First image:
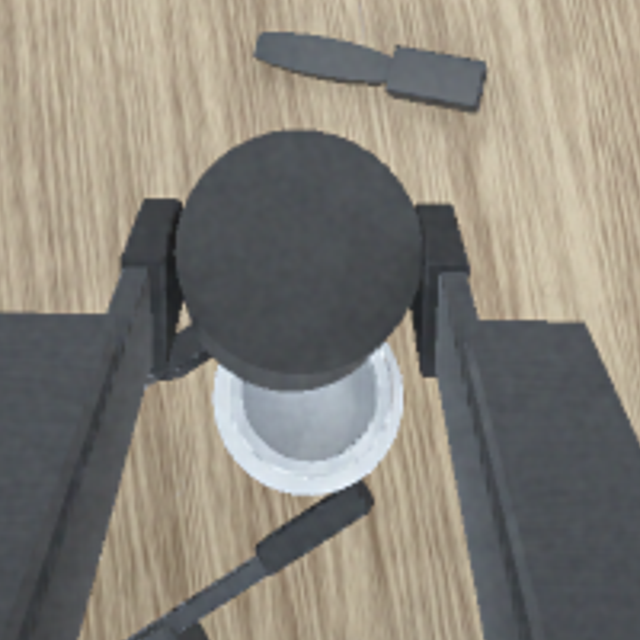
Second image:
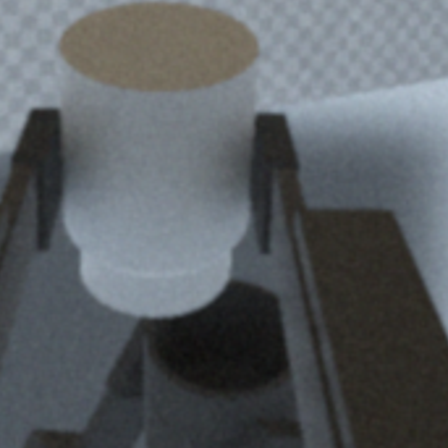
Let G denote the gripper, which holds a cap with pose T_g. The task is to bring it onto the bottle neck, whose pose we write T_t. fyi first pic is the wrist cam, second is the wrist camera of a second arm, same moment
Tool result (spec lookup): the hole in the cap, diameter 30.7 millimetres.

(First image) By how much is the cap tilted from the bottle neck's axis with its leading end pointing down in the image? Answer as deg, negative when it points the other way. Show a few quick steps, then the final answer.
Leading end at (291, 282)
20 mm back along its center line: (297, 258)
If it were straight, that would be at (293, 261)
The difference has a component of 2.4 px up in the image
At about 6.93 px/mm, that's 2.4 / 6.93 = 0.3 mm
Its tail end leans asin(0.3 / 20) = 1° that way, so its leading end points down in the image
Final answer: 1
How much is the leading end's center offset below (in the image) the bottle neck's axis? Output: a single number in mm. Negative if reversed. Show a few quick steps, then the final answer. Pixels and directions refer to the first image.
Leading end at (291, 282), bottle neck at (310, 390)
Gap along the axis ≈ 21.4 mm
Pushed straight on, it lands at (290, 300)
Its miss has a component of 89.2 px up in the image
Scale that way ≈ 5.84 px/mm
Offset = 89.2 / 5.84 = 15.3 mm
Final answer: -15.3
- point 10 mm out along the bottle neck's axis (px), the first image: (312, 386)
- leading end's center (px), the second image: (226, 334)
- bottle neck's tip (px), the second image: (155, 267)
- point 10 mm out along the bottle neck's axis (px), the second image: (155, 307)
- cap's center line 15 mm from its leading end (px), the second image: (223, 385)
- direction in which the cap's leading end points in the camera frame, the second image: [0.04, -0.89, -0.45]
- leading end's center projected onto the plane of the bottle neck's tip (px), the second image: (231, 251)
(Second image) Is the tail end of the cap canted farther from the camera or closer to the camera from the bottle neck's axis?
farther
